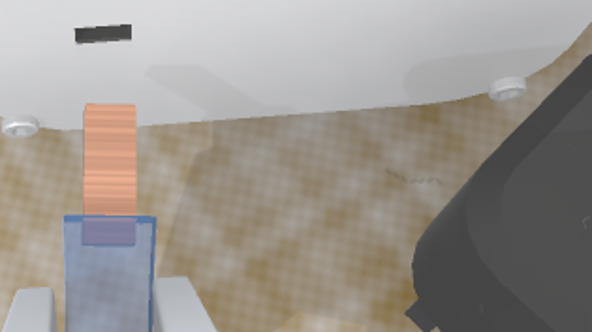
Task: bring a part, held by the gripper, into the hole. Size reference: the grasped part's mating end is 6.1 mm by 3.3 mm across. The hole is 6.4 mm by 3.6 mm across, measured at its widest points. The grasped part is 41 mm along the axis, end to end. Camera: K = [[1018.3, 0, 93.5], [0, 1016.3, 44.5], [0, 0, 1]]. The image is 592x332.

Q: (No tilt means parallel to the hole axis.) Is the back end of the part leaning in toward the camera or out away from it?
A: away
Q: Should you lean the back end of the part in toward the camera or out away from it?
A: toward
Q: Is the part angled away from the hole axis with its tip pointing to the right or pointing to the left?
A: right
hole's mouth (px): (103, 34)
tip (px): (109, 106)
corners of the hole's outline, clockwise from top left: (77, 29), (129, 25), (129, 38), (78, 42)
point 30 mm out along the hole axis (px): (123, 271)
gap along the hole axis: 9 mm
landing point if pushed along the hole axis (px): (103, 39)
